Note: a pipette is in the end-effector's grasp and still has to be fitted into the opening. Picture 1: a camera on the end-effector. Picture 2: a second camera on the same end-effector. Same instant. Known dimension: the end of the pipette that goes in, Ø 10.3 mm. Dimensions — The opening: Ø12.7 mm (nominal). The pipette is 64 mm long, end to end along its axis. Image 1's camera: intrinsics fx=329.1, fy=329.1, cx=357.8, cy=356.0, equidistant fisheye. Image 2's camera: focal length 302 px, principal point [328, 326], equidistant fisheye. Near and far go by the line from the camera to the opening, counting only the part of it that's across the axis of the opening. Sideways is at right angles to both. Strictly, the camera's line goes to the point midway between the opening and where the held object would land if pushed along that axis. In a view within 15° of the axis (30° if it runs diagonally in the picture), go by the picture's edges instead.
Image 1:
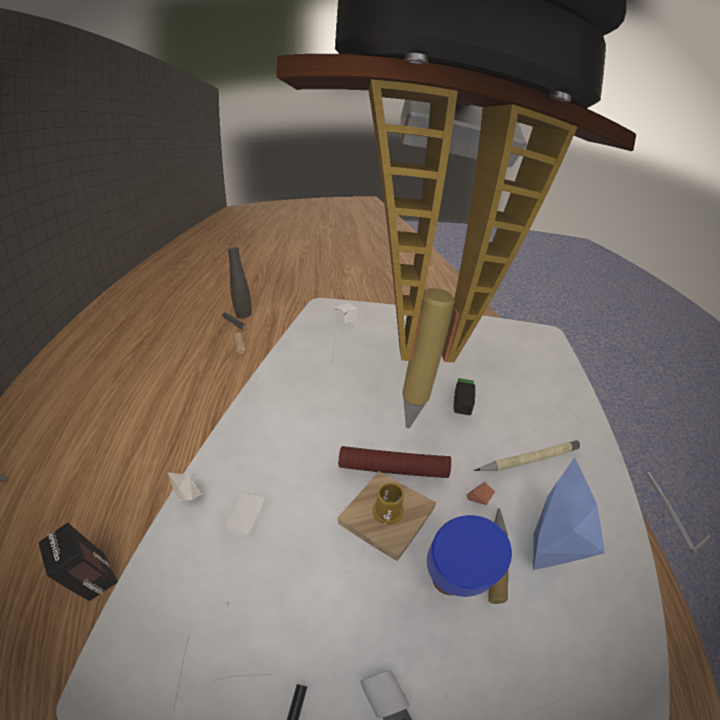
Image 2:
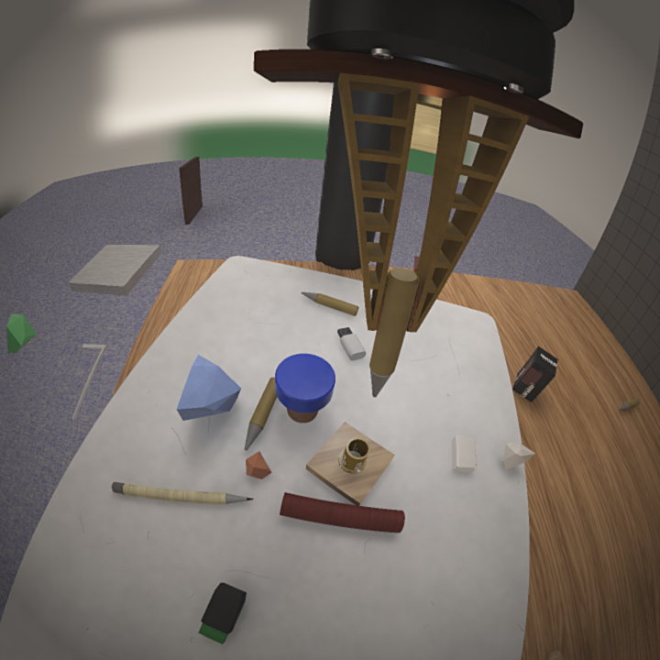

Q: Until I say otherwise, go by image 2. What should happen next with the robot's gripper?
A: Swing the pipette's rear end 5° right and 2° towards the camera, pivoting on its tip. Move the pipette 4 mm right. Then slide it straight in.
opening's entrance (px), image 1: [390, 493]
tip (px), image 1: [407, 426]
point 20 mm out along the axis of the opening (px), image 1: [393, 473]
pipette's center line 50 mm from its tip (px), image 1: [430, 331]
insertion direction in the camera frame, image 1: [0.00, 0.82, 0.57]
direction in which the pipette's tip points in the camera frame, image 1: [-0.06, 0.78, 0.63]
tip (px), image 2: [374, 395]
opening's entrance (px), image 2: [358, 448]
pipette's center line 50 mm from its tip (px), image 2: [396, 308]
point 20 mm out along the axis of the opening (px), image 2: [365, 434]
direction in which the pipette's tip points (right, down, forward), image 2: [-0.06, 0.78, 0.63]
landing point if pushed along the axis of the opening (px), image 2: [353, 446]
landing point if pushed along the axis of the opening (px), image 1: [396, 494]
